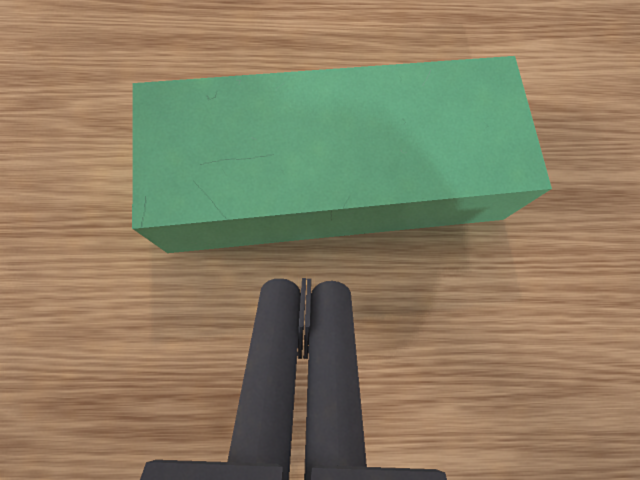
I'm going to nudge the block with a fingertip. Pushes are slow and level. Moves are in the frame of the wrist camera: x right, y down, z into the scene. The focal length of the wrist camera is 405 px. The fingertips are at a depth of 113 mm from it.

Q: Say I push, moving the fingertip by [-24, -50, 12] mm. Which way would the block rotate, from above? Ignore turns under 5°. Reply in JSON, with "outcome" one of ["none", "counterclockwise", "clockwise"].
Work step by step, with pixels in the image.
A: The push goes from [305, 294] to [230, 128].
In the image, it goes mostly up.
The center of mass is at [335, 157]. Projected to the push's height, it's at [336, 151].
The push's line passes left of the center of mass.
Pushing up, left of the center of mass, turns it clockwise.
Answer: {"outcome": "clockwise"}
